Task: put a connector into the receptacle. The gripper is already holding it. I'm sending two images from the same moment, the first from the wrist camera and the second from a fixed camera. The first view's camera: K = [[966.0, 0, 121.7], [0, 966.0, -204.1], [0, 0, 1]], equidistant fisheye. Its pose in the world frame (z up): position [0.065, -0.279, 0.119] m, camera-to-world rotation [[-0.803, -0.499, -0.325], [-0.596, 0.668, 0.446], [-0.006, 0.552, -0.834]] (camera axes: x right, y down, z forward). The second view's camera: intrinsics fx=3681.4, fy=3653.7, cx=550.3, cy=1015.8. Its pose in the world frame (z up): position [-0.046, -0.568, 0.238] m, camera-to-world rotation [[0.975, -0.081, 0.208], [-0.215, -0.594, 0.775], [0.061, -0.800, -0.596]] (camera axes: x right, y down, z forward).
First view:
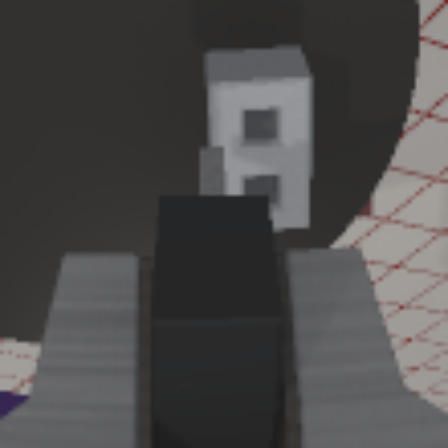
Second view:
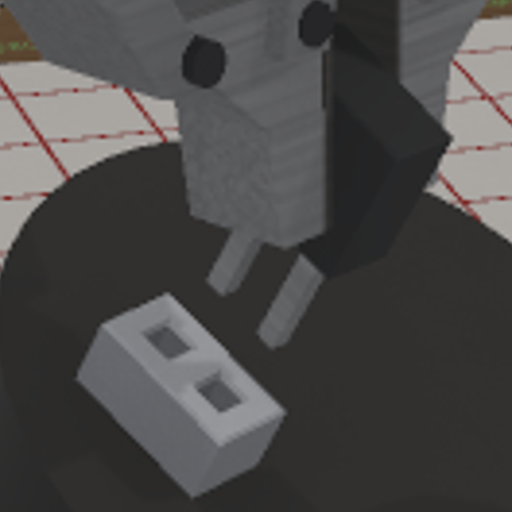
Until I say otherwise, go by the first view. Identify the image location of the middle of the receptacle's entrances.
(262, 160)
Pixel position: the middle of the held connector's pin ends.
(211, 192)
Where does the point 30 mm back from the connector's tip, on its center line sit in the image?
(214, 389)
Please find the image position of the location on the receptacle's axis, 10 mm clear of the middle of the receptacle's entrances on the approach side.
(272, 208)
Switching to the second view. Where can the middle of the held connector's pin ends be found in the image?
(246, 311)
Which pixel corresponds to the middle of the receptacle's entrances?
(195, 366)
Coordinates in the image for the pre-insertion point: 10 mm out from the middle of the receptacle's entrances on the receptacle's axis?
(228, 302)
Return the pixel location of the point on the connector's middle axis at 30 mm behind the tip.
(360, 104)
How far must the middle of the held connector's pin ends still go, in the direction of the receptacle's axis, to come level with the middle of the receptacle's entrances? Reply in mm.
5.5 mm
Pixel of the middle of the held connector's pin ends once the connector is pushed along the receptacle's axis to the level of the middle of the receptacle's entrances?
(228, 346)
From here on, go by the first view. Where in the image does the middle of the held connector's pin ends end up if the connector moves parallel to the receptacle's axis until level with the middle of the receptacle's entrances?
(208, 166)
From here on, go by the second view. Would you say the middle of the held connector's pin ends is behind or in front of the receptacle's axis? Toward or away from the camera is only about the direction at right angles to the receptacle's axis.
behind
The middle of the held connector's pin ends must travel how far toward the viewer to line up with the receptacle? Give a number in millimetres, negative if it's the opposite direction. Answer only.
+5.2
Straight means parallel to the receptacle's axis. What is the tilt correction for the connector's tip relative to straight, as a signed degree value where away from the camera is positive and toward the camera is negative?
+2°
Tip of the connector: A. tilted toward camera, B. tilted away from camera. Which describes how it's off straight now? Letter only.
A
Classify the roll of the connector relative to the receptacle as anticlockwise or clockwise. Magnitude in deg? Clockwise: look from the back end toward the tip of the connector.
clockwise, 2°
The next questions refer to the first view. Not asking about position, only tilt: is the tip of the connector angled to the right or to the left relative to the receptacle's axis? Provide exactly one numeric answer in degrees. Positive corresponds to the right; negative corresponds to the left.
+2
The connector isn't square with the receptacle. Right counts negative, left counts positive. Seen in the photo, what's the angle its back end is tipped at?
2°
